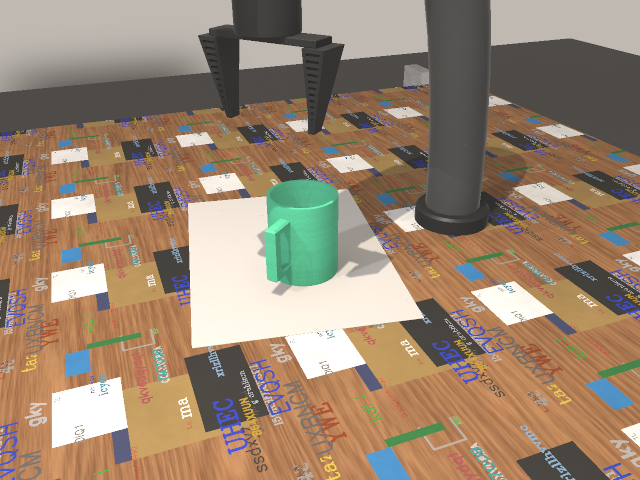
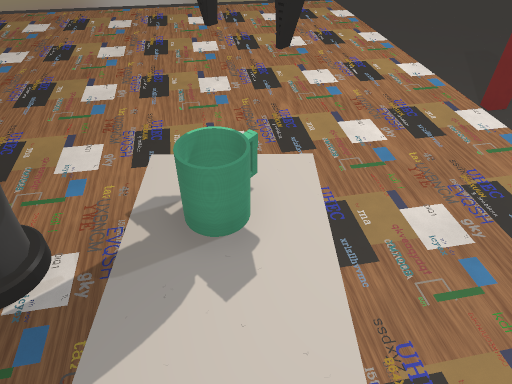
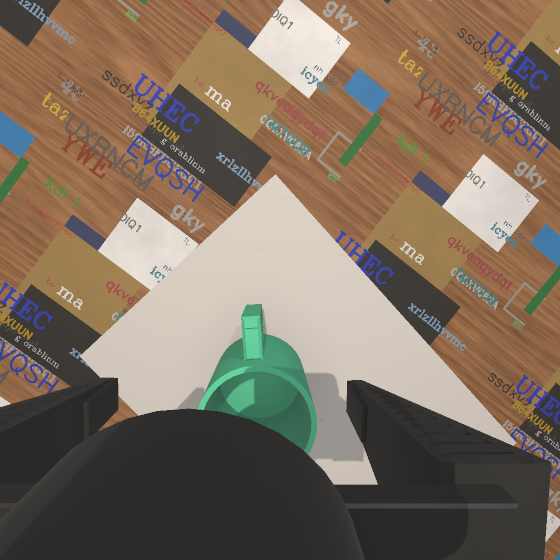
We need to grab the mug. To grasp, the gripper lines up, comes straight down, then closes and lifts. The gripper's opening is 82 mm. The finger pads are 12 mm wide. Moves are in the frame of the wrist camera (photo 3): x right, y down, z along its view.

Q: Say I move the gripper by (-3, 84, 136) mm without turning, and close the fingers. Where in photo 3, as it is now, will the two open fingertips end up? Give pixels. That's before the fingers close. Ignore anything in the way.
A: (194, 454) and (309, 455)

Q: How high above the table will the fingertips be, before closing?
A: 48 mm

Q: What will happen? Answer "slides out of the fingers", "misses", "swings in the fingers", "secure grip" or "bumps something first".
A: slides out of the fingers

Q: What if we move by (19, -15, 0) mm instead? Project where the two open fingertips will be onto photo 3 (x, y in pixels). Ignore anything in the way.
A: (172, 351) and (398, 354)

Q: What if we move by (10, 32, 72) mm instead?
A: (192, 413) and (341, 414)

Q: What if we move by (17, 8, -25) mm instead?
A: (142, 447) and (418, 448)

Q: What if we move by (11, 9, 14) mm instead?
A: (160, 405) and (367, 407)

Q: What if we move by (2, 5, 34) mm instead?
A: (155, 383) and (338, 384)

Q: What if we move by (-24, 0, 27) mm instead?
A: (90, 374) and (281, 377)

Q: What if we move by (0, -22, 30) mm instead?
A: (147, 323) and (334, 326)

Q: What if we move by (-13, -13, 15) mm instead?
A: (101, 348) and (306, 351)
